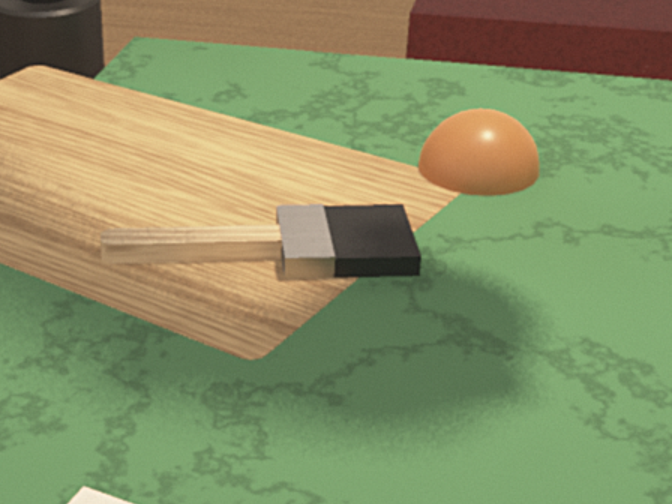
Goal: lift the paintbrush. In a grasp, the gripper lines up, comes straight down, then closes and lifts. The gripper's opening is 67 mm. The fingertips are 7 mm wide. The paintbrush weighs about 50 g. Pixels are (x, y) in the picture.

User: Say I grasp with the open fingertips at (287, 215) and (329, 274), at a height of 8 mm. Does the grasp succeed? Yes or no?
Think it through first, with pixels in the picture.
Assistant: Way in: a finger hits the paintbrush at (293, 207).
Answer: No
